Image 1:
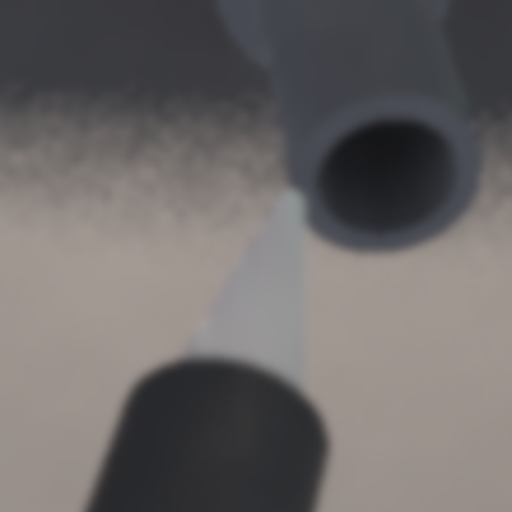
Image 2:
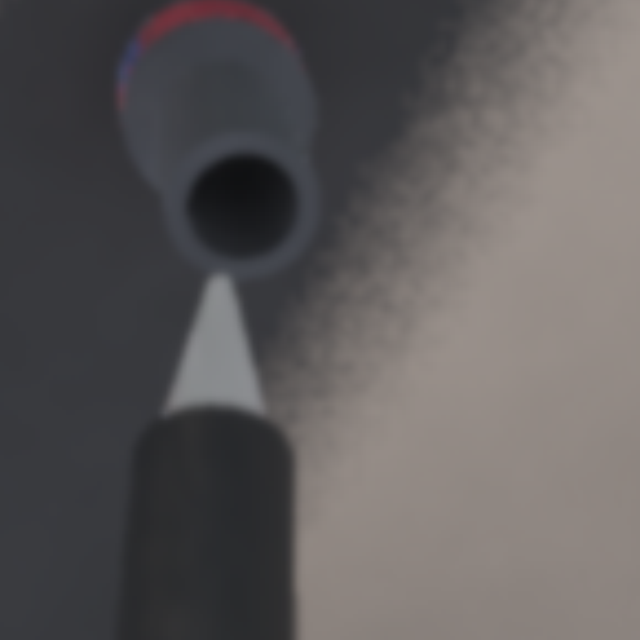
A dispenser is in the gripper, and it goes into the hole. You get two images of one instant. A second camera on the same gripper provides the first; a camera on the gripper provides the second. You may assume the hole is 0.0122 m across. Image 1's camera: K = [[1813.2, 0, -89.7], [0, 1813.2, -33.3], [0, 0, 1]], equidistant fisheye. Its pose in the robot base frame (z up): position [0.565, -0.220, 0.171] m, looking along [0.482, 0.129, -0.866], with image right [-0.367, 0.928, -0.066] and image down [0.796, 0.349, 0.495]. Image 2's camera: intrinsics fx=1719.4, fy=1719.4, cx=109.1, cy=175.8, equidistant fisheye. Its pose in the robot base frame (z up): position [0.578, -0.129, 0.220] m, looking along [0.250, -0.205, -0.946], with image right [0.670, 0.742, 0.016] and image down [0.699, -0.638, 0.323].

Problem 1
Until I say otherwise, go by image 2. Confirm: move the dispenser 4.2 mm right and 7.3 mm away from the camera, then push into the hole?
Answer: Not yet. That move goes the wrong way. Swing the dispenser's rear end 8° right and 13° toward the camera, pivoting on its leading end. Move the dispenser 4.2 mm right and 7.3 mm toward the camera. Then slide it straight in.
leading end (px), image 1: (291, 200)
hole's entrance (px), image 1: (387, 177)
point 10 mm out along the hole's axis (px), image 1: (406, 251)
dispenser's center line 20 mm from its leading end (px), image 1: (246, 360)
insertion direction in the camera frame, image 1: [0.07, -0.50, 0.87]
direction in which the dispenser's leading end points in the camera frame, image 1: [0.33, -0.50, 0.80]
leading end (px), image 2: (220, 283)
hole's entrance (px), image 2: (243, 206)
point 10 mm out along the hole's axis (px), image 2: (251, 240)
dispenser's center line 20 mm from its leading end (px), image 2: (215, 407)
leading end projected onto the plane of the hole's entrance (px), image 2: (219, 277)
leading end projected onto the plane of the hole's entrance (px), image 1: (289, 189)
